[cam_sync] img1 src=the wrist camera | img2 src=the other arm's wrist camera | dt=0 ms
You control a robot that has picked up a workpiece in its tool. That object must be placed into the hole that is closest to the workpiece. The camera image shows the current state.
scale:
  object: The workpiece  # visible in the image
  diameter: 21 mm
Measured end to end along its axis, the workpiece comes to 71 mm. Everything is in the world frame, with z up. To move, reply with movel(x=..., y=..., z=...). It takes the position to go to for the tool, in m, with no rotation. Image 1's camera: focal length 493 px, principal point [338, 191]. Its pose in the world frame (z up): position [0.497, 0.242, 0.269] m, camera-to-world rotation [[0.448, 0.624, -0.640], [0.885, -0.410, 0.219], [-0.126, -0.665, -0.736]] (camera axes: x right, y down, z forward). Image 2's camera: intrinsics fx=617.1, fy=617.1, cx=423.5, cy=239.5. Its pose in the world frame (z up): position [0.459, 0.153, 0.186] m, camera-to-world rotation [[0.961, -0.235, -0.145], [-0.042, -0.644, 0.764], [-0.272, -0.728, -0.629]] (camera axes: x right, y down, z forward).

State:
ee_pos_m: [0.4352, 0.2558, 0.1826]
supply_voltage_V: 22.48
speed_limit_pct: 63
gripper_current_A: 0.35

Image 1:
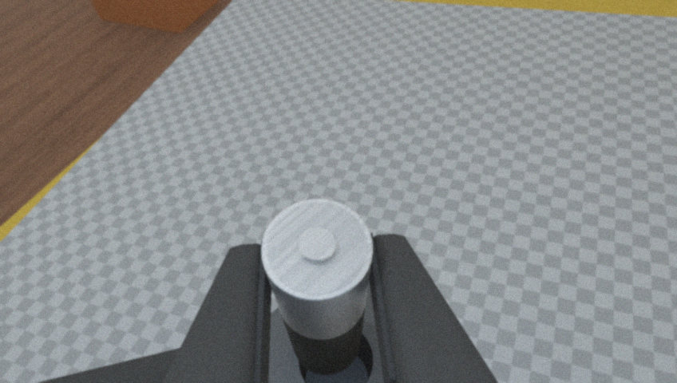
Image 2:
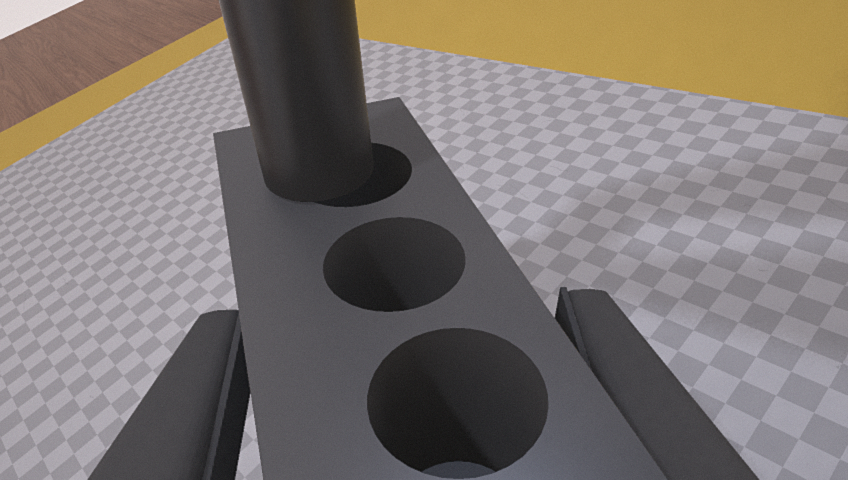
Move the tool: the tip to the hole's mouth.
movel(x=0.4413, y=0.2557, z=0.1806)

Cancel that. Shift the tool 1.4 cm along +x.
movel(x=0.4492, y=0.2558, z=0.1826)
